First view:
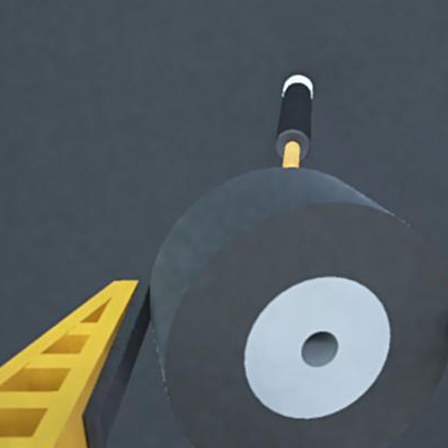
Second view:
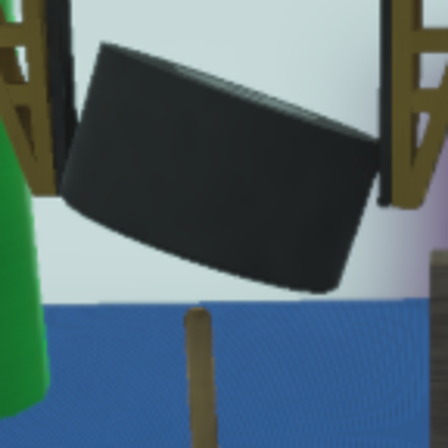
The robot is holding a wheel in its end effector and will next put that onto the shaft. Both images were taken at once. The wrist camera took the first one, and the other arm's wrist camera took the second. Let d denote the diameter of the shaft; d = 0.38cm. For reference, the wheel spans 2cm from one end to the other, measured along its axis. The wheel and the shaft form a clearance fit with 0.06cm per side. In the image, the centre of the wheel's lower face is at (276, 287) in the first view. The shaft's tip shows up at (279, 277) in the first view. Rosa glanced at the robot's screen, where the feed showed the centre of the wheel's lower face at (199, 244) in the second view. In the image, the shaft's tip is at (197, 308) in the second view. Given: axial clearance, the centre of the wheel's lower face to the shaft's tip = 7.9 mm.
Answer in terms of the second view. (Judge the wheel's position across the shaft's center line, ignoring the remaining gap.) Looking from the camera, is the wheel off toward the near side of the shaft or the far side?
Far side
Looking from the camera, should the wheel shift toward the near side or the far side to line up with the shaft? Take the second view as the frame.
Near side
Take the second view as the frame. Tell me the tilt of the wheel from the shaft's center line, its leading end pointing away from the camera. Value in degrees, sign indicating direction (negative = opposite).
-2
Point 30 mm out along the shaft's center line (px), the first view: (267, 400)
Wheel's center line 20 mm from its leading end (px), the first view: (319, 348)
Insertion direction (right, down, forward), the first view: [0.01, -0.38, 0.93]
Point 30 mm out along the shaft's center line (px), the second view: (183, 70)
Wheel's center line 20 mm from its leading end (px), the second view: (245, 94)
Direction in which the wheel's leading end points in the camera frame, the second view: [-0.32, 0.89, 0.33]
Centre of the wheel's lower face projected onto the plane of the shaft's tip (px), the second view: (202, 303)
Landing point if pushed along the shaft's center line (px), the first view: (279, 262)
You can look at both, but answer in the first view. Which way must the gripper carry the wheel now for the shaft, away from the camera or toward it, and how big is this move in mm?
Away from the camera, 2.9 mm.
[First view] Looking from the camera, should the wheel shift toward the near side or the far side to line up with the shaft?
Far side
